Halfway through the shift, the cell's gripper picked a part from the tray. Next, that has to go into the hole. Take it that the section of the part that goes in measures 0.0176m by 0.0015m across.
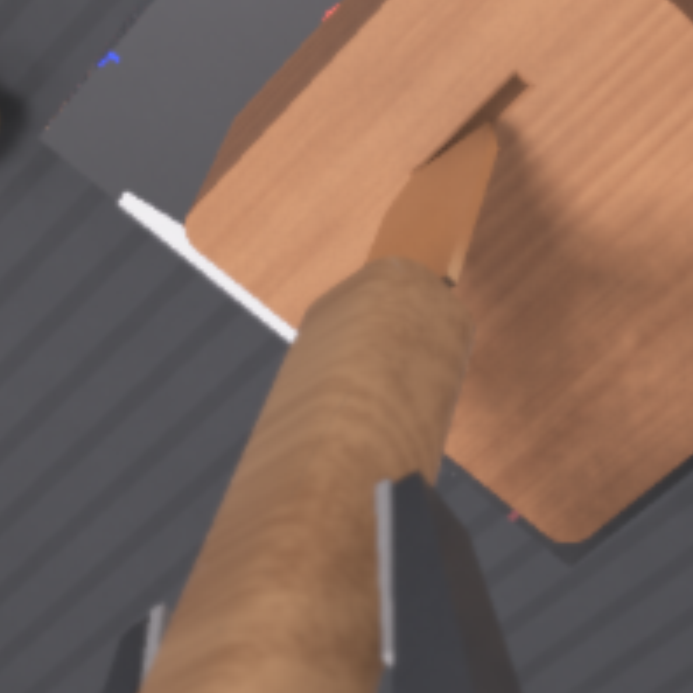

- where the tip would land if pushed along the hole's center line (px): [451, 146]
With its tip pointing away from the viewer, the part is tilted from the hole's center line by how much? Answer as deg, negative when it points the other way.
-6
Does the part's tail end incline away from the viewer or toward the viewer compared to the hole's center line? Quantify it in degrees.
6 degrees away
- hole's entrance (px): [471, 131]
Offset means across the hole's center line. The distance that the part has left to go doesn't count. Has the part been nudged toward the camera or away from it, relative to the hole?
Away from it
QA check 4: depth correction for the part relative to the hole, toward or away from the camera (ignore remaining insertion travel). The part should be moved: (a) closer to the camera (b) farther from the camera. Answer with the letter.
a
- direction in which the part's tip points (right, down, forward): [0.23, -0.54, 0.81]
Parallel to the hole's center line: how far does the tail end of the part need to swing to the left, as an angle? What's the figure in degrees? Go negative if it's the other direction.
-5
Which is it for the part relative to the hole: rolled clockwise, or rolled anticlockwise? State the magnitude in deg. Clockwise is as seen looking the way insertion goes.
7 degrees clockwise
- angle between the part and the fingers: 14 degrees
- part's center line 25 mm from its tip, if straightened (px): [437, 236]
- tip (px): [451, 151]
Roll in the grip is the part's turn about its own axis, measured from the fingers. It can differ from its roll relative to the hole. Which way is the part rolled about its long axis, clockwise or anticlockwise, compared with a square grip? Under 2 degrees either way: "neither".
anticlockwise
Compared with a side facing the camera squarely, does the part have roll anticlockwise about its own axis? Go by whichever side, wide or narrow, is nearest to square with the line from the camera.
no
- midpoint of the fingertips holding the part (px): [291, 571]
